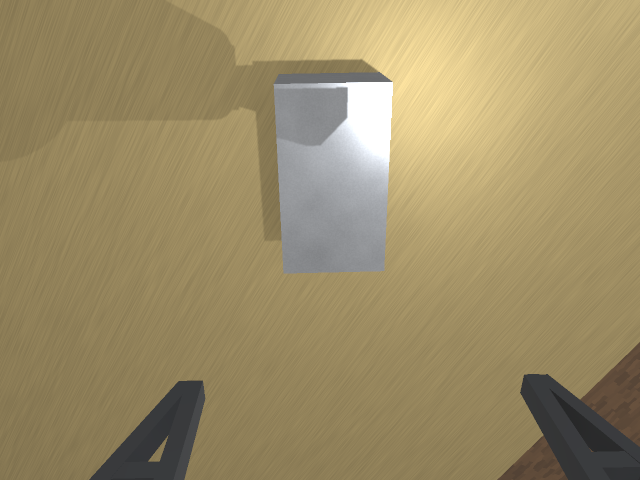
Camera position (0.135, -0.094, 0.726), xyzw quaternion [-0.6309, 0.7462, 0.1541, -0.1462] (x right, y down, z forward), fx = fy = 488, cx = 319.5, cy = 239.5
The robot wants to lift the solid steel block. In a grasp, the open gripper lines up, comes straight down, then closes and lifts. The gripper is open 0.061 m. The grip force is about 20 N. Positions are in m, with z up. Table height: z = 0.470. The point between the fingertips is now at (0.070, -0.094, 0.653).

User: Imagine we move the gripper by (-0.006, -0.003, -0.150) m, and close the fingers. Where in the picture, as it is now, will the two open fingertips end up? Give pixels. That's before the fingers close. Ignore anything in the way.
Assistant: (273, 180) and (401, 178)

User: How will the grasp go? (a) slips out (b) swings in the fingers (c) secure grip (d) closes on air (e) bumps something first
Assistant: c
